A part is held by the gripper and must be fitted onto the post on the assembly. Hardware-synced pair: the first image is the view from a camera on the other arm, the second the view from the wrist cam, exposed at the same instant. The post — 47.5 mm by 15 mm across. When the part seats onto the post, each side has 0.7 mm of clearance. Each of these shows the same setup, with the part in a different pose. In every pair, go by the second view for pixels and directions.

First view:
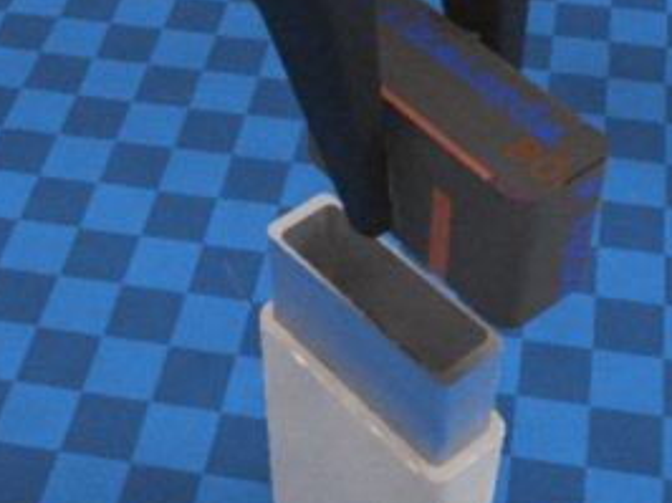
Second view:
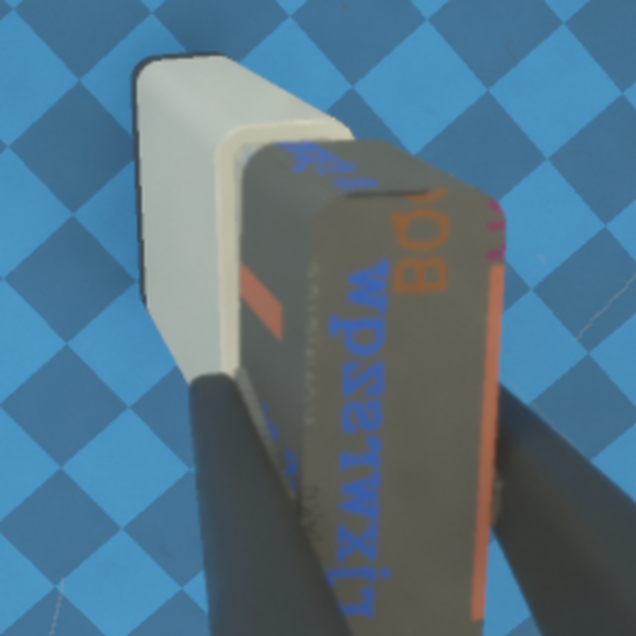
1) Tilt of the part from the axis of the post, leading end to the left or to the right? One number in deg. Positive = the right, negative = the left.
-0.8
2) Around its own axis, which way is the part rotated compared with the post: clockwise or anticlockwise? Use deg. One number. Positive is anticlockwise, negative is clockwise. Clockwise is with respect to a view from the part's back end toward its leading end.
-2.6
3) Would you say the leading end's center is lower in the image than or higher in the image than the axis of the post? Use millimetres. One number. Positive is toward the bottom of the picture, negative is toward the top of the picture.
-5.4
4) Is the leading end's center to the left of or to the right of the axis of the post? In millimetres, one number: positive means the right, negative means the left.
-7.4
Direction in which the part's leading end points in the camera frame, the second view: [-0.04, -0.23, 0.97]
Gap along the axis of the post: 18.0 mm

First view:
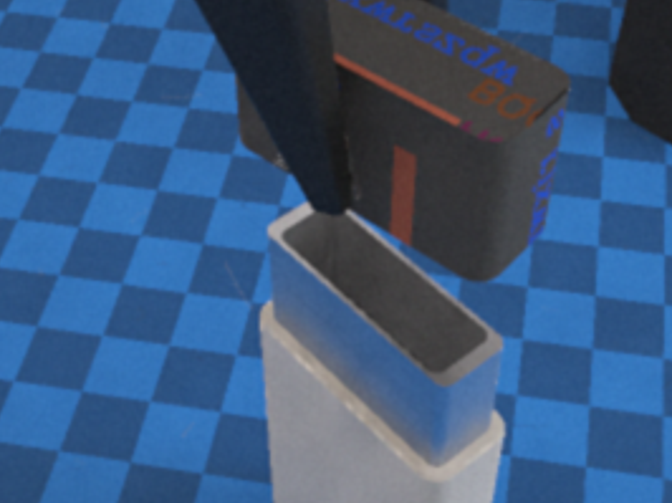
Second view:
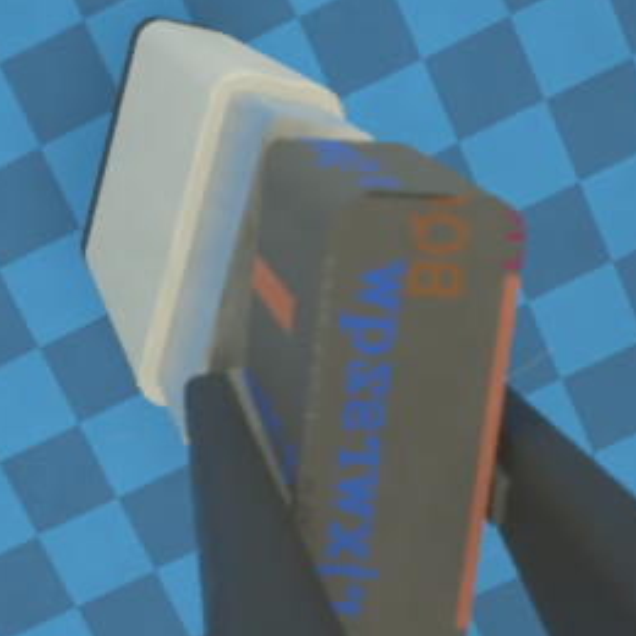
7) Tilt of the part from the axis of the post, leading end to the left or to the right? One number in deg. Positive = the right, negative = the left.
0.6
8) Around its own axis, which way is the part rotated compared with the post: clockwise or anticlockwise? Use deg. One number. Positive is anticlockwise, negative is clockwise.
9.2
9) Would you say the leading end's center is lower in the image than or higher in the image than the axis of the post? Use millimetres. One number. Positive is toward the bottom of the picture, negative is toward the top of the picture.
-0.1
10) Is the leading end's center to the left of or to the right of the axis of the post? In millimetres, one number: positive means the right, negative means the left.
-0.4
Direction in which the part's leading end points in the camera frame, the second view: [-0.01, -0.24, 0.97]
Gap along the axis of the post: 25.7 mm

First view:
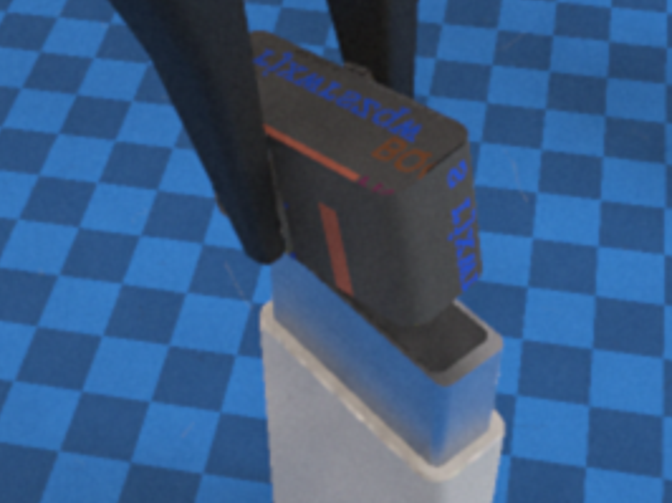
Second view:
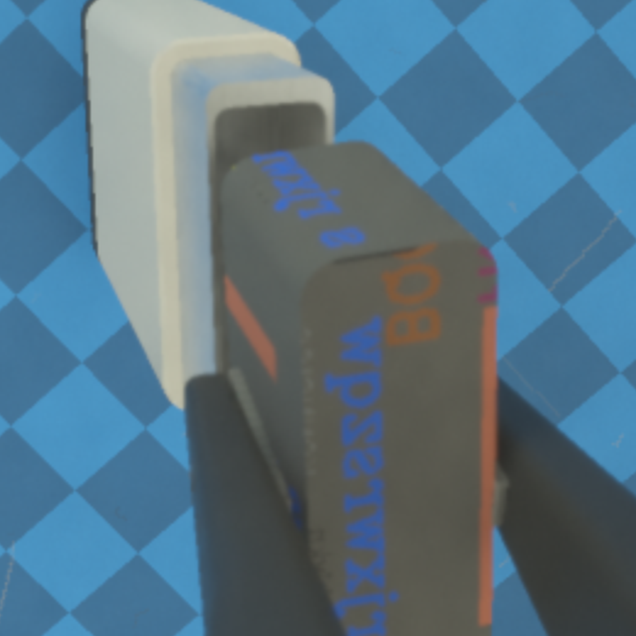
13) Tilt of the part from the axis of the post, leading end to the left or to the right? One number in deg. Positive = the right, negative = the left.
-4.1
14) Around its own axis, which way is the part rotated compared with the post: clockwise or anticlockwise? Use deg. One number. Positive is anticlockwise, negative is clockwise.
3.7
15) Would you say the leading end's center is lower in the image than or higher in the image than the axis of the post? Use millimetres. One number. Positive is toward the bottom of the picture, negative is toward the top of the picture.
7.3
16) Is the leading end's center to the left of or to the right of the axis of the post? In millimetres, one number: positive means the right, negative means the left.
2.7
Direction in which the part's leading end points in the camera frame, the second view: [-0.10, -0.38, 0.92]
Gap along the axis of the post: 7.8 mm

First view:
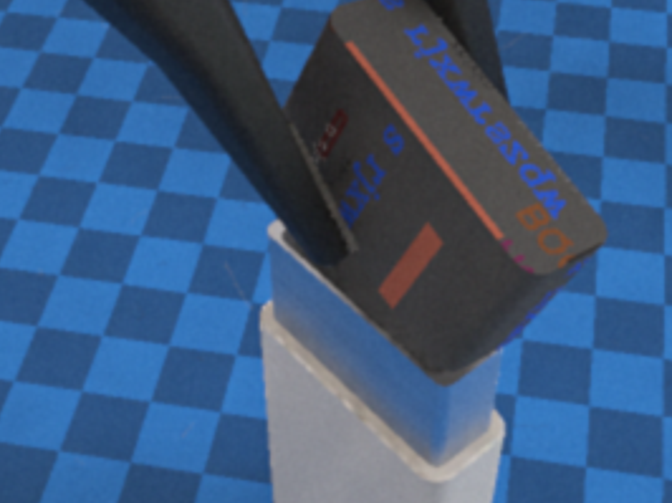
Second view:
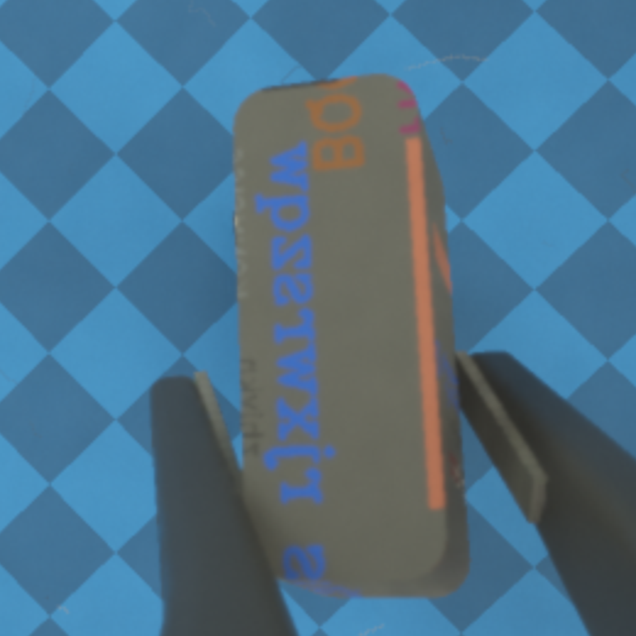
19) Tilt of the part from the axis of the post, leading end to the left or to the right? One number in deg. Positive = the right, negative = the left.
13.8
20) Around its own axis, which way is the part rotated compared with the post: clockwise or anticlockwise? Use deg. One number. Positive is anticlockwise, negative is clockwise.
-2.6
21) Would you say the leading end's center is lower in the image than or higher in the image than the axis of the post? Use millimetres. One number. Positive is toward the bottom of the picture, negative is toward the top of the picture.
-3.1
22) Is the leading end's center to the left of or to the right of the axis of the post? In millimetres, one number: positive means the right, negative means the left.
0.7
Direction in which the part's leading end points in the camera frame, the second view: [0.39, 0.28, 0.88]
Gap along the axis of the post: 16.7 mm

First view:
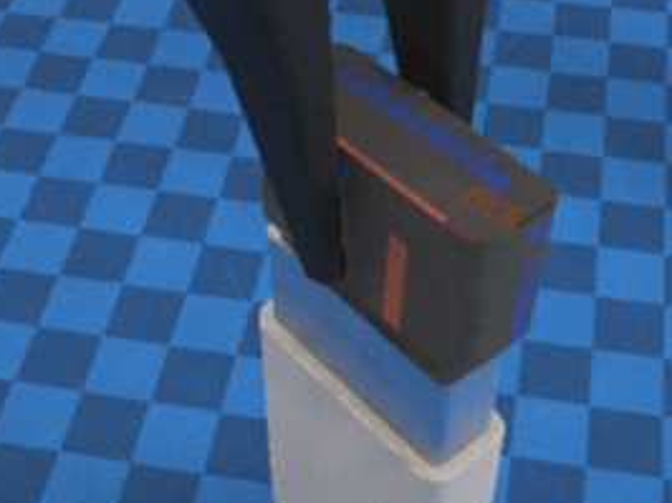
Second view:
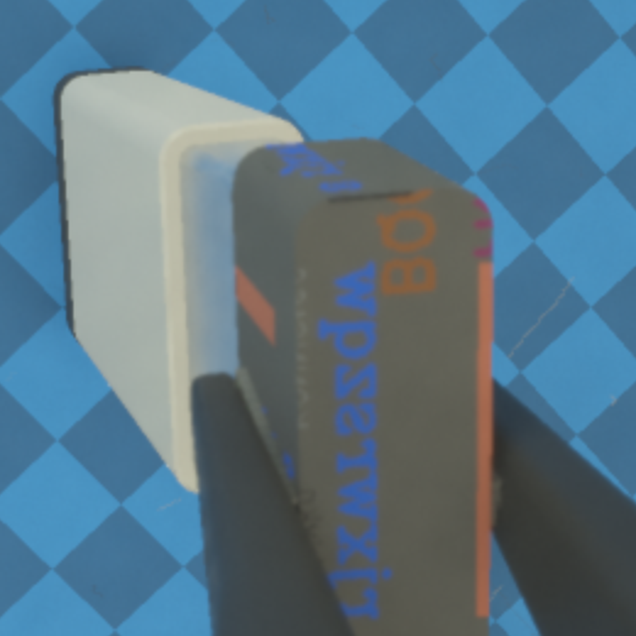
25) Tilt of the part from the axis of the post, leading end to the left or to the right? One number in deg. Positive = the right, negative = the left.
4.5
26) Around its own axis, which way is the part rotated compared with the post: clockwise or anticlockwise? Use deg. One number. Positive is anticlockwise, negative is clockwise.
0.0
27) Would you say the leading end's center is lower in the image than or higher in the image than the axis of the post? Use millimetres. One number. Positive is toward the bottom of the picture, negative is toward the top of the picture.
-2.4
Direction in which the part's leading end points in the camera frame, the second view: [-0.03, -0.23, 0.97]
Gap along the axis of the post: 7.0 mm
